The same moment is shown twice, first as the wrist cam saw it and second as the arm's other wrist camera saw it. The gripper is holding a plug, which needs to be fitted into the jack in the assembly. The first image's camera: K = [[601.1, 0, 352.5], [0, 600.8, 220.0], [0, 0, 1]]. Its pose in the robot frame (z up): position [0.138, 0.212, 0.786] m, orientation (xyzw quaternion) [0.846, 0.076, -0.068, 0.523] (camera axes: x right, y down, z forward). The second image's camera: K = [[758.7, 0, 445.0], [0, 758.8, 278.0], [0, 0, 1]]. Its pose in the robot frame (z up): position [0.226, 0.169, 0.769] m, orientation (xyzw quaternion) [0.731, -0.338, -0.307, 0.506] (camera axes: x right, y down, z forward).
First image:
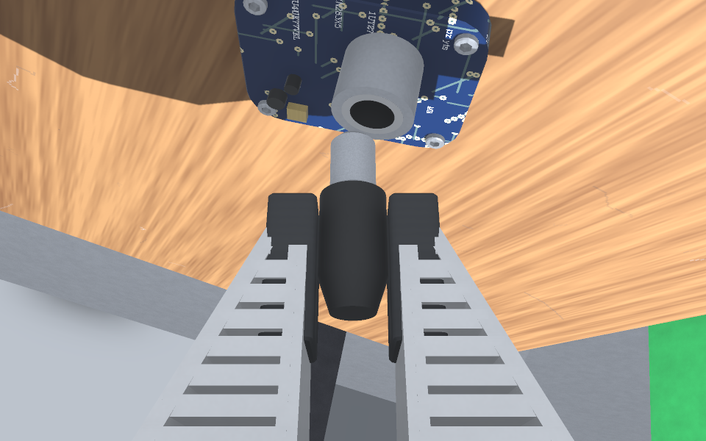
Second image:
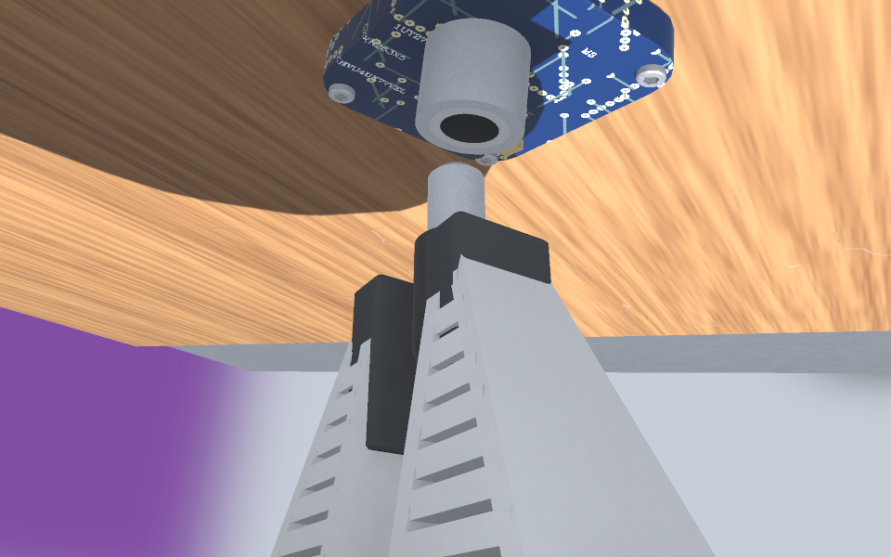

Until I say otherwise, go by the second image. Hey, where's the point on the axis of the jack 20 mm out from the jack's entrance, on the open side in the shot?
[457, 240]

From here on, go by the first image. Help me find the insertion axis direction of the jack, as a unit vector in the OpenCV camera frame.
[0.19, -0.87, 0.44]

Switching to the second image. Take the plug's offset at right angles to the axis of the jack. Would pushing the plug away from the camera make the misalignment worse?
Yes

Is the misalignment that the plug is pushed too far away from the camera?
Yes

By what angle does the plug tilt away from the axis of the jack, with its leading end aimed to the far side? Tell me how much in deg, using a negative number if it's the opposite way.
9.6

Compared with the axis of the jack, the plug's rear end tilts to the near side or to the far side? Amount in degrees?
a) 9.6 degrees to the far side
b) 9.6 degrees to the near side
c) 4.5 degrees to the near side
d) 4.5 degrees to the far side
b

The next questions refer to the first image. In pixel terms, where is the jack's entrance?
[372, 114]

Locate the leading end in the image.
[353, 139]

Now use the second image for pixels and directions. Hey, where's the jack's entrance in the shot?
[469, 128]

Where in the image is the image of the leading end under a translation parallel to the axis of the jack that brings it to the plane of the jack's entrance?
[460, 134]

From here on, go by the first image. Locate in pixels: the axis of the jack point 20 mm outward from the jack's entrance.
[354, 193]

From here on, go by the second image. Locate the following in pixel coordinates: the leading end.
[456, 173]

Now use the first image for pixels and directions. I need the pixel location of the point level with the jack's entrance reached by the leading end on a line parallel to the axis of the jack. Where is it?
[359, 112]

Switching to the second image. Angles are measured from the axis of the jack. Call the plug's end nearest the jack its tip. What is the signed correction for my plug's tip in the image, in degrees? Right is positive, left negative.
5.7°

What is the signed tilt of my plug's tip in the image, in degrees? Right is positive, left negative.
-5.7°

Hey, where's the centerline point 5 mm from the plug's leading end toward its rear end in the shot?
[456, 198]

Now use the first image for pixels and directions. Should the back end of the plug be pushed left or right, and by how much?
Left, 11.1°

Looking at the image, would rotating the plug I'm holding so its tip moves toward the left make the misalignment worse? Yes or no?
Yes
